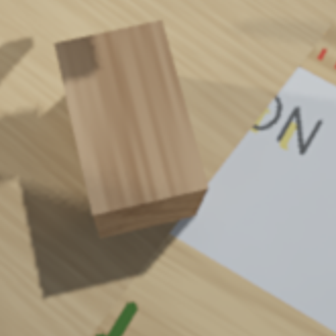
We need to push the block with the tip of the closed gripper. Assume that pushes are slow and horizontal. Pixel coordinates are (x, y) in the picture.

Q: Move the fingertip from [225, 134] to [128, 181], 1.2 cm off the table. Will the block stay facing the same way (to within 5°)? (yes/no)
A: no
